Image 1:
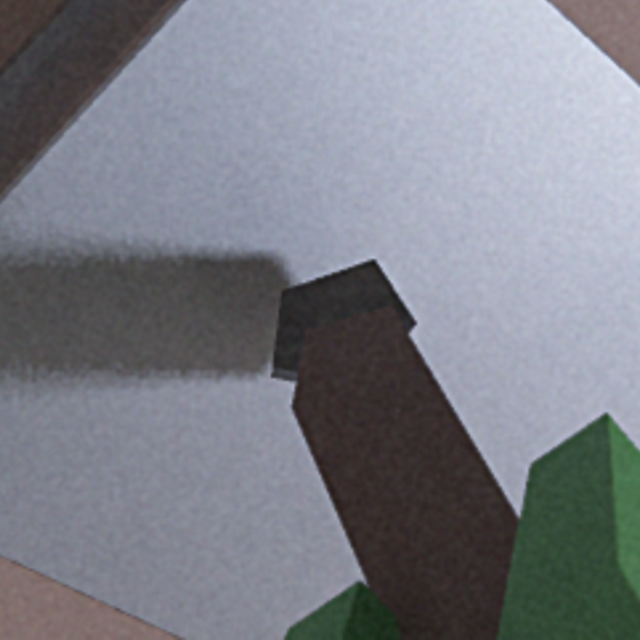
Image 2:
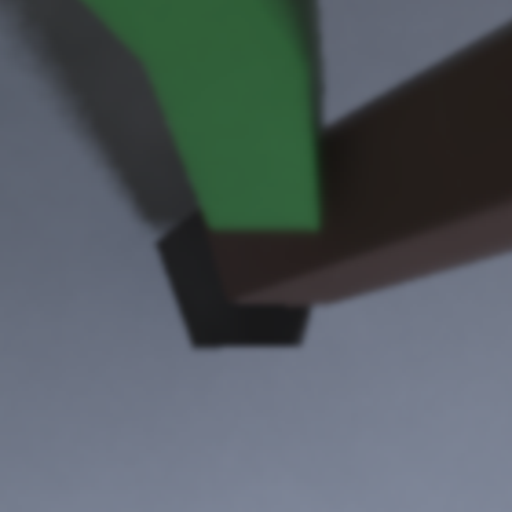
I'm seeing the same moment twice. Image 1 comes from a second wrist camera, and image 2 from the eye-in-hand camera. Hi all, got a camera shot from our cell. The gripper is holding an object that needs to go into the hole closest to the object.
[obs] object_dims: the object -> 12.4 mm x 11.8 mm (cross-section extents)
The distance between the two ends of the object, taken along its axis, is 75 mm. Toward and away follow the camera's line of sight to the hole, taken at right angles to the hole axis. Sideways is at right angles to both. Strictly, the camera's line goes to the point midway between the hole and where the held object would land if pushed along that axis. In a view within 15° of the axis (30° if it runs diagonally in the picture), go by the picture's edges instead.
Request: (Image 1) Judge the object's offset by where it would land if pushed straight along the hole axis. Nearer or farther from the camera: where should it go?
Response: farther
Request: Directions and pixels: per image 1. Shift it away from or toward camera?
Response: Away
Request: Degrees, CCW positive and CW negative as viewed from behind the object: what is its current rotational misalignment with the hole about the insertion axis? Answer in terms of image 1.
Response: -3°
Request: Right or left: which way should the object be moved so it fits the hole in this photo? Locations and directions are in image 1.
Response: right
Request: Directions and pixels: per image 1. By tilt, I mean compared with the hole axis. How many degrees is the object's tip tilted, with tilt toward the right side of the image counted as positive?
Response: 2°
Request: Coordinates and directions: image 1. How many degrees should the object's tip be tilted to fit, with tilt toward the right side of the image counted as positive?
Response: -2°
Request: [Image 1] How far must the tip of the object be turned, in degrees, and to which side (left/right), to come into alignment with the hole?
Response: 2 degrees, left
